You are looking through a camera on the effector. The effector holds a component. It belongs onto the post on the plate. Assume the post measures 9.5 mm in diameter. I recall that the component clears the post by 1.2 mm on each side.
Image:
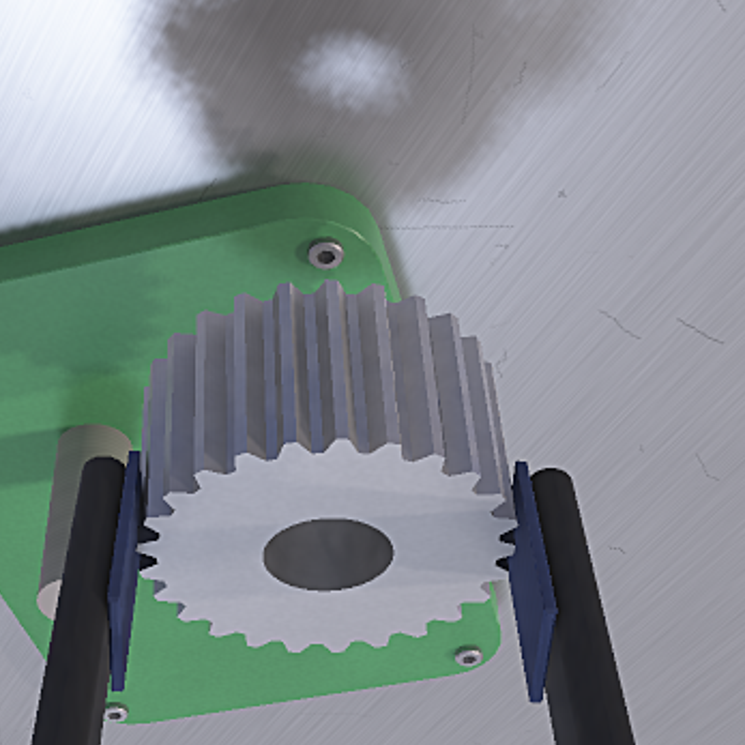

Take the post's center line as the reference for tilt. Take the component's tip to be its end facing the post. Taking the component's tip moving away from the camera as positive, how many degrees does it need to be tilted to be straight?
3°

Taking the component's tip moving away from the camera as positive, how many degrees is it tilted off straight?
-3°

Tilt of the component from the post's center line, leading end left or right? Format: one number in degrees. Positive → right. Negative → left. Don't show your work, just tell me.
-1

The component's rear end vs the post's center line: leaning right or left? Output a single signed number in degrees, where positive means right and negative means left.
+1

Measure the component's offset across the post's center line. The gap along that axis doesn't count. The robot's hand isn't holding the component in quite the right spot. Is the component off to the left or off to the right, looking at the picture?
It's off to the right.

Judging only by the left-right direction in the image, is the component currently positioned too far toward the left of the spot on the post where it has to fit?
No

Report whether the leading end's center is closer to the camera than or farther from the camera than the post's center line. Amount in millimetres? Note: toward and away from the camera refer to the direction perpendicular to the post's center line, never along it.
38 mm closer

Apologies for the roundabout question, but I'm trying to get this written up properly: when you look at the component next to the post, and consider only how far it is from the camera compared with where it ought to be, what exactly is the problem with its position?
It's too close to the camera

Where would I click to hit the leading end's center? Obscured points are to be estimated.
(319, 399)

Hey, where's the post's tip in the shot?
(78, 602)

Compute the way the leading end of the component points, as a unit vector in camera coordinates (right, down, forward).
[-0.02, -0.71, 0.70]

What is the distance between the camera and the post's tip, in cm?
18.2 cm

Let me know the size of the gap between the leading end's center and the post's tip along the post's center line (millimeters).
1

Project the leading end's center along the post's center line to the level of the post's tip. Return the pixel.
(318, 389)
